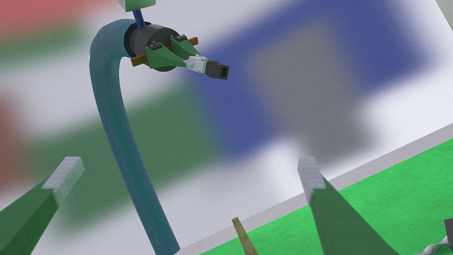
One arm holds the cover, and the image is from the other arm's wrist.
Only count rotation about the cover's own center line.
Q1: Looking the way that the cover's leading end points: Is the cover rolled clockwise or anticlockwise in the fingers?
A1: Anticlockwise

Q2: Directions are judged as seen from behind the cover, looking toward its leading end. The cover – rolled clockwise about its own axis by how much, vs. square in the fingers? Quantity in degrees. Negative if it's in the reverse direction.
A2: -26

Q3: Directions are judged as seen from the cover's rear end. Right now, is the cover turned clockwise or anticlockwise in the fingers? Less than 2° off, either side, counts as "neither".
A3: Anticlockwise
